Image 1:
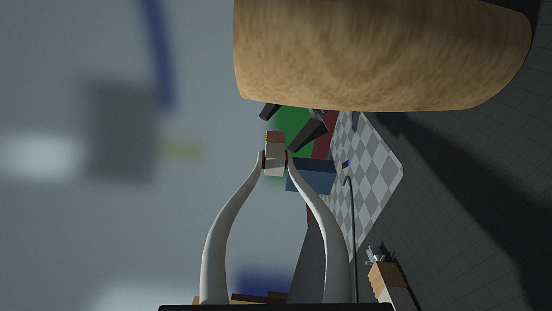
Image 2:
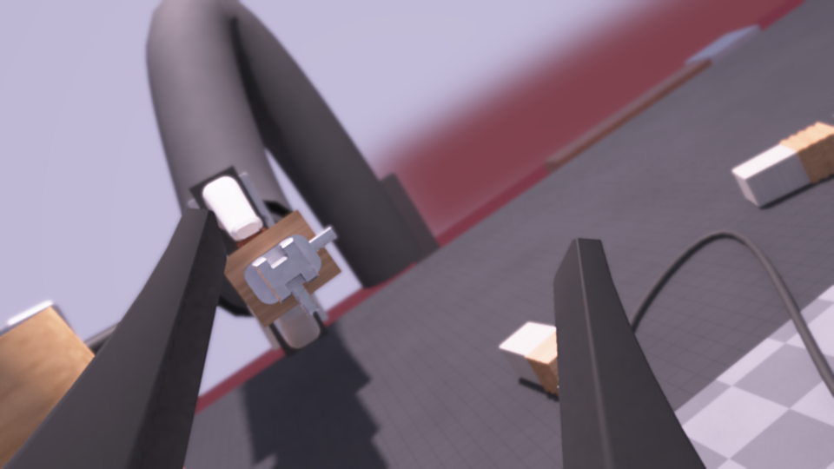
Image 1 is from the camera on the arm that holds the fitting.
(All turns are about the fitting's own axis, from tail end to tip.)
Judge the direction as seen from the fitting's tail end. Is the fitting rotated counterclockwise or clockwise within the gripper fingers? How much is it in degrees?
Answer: 6° clockwise

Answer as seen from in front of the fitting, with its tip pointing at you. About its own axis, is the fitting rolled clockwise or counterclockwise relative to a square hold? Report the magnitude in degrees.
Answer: 6° counterclockwise

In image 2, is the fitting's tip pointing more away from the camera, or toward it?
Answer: toward

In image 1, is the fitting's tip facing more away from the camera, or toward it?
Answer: away
